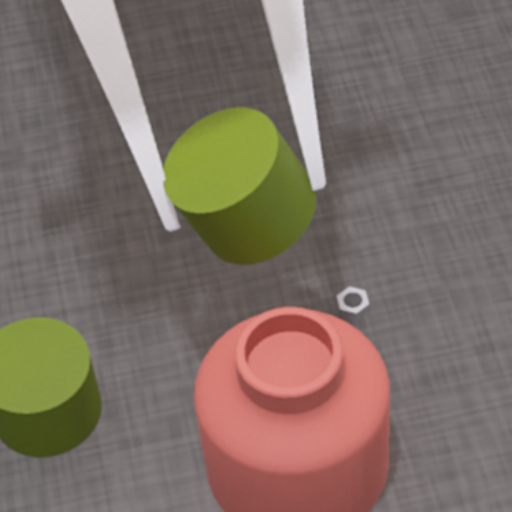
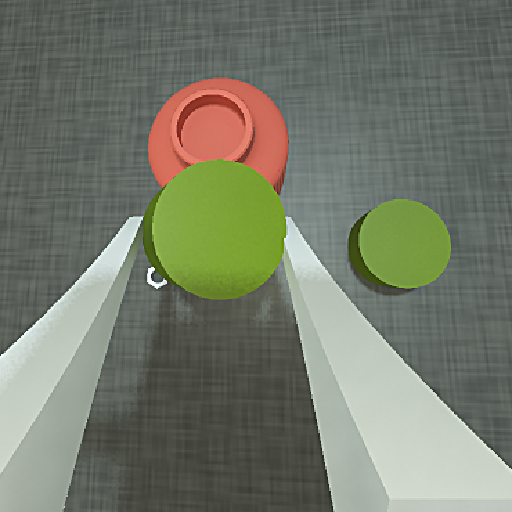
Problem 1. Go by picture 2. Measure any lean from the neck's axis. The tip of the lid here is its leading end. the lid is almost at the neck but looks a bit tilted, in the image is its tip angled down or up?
its tip is angled up.
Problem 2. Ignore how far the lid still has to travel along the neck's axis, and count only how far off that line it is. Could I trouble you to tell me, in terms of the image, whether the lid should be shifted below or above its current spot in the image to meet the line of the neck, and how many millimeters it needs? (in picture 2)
Above, 38.7 mm
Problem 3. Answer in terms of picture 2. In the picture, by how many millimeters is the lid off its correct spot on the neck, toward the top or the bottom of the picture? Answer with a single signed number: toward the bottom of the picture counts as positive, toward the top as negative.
+38.7 mm
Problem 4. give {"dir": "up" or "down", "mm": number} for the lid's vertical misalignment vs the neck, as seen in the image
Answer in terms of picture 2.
{"dir": "down", "mm": 38.7}
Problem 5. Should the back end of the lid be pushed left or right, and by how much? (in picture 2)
Left, 21°
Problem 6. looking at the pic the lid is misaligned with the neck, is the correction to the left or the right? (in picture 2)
to the right
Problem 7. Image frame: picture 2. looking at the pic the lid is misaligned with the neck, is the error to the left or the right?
to the left
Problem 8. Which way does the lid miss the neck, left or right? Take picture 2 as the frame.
left
